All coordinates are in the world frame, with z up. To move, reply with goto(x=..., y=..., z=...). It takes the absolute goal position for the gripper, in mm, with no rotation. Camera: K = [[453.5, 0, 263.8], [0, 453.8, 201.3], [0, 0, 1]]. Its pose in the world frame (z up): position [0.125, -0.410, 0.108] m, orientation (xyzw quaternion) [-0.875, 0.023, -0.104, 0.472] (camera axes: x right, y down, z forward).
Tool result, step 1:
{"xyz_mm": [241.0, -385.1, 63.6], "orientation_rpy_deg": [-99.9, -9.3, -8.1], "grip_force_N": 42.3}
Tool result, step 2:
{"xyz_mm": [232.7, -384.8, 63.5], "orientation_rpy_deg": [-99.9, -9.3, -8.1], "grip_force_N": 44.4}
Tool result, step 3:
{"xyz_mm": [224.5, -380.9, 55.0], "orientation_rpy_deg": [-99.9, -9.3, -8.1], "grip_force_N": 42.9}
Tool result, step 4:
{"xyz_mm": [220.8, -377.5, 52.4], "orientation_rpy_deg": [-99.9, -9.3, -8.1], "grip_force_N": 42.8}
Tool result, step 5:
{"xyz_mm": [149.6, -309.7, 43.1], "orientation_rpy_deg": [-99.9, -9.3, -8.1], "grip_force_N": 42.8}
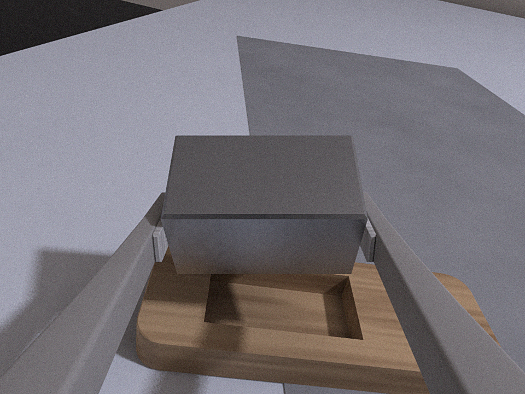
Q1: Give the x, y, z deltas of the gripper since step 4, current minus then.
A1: [-71.2, 67.8, -9.3]
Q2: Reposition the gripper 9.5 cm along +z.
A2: goto(x=149.6, y=-309.7, z=138.1)
